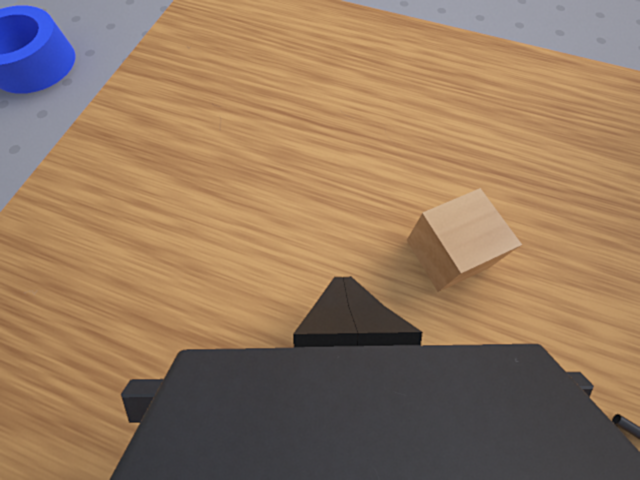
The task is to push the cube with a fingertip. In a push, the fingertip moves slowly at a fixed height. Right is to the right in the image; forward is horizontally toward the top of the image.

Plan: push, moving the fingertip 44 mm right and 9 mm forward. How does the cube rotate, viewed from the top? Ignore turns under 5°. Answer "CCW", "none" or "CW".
CCW

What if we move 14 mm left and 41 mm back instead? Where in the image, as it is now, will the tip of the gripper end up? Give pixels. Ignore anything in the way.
[304, 408]

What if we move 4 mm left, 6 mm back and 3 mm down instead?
[333, 310]
